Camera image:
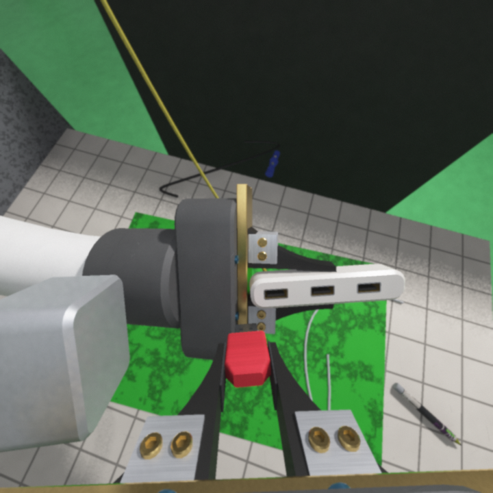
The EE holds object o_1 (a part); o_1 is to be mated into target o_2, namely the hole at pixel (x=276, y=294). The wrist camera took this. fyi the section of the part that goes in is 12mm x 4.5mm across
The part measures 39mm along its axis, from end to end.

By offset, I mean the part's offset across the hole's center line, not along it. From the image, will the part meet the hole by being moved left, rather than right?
No
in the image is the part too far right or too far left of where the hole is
too far left
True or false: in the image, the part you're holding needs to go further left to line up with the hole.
False
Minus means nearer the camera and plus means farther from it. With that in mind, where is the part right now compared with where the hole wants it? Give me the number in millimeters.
+15.7 mm
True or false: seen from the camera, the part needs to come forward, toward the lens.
True
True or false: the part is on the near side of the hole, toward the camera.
False
